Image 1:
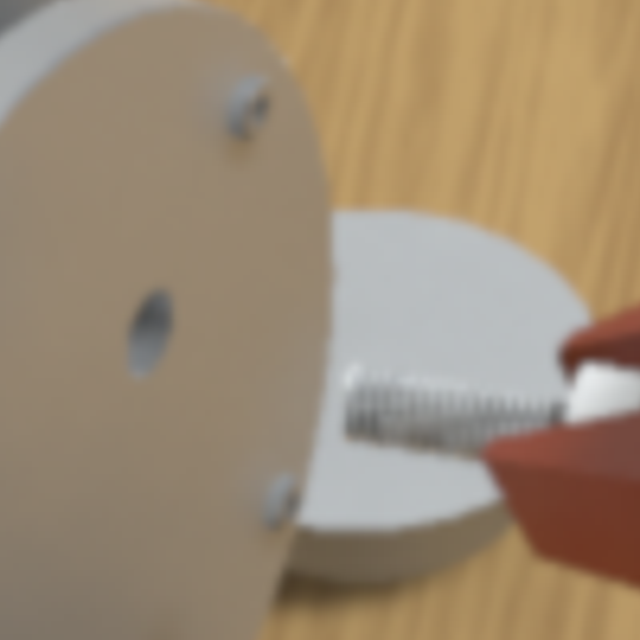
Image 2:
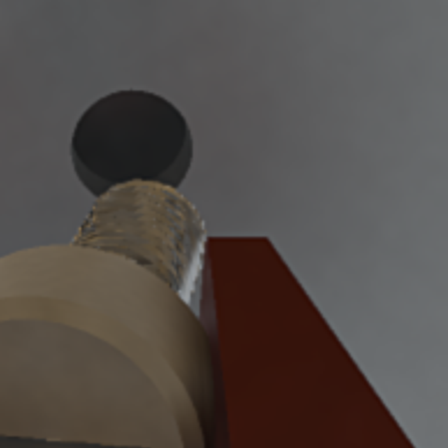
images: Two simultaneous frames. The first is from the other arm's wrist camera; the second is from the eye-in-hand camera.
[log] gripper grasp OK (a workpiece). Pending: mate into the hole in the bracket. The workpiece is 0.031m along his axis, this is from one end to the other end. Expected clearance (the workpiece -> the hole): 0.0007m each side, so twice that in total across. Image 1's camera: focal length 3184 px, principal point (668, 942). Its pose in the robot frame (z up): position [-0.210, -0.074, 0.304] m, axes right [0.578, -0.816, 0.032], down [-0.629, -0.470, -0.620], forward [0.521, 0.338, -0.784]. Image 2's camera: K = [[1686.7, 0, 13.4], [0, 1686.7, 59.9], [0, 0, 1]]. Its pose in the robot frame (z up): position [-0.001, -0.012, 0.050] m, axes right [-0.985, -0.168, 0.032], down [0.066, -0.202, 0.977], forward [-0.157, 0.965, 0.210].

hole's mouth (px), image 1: (150, 333)
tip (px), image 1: (349, 403)
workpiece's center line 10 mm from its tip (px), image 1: (444, 419)
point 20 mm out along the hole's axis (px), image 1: (321, 391)
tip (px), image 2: (146, 237)
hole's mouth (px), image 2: (131, 149)
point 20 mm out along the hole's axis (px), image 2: (146, 229)
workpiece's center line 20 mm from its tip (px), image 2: (85, 360)
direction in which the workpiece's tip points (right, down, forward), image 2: [0.23, -0.22, 0.95]
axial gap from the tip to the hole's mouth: 23 mm
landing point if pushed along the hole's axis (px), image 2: (129, 143)
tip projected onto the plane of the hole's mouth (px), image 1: (151, 335)
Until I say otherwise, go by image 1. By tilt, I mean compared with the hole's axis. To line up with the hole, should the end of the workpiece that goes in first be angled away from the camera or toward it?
away
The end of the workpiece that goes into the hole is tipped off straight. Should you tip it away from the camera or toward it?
away
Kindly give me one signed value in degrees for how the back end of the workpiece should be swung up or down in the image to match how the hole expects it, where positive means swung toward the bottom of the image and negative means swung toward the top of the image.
+9.3°
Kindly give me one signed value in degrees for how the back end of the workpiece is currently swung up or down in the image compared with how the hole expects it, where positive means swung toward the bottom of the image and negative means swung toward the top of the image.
-9.3°
